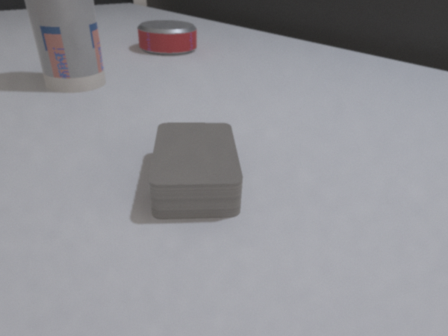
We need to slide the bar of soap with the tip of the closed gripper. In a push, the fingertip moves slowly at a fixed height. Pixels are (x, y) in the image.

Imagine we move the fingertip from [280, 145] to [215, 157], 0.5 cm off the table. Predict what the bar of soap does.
It slides, and turns counterclockwise by about 15° (seen from above).
